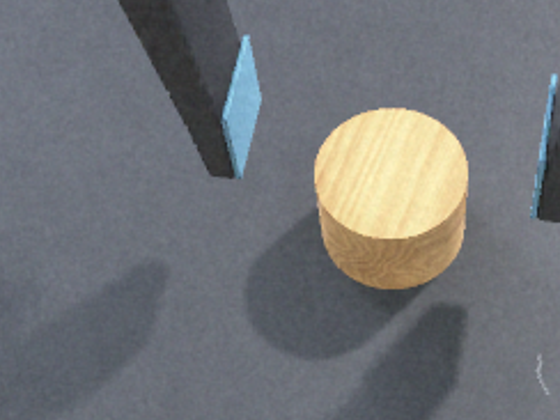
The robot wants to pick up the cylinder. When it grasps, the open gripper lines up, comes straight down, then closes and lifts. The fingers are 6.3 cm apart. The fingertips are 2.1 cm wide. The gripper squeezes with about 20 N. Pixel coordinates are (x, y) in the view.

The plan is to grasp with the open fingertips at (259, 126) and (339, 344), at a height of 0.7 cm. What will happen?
A finger catches its edge, and pushes it aside.
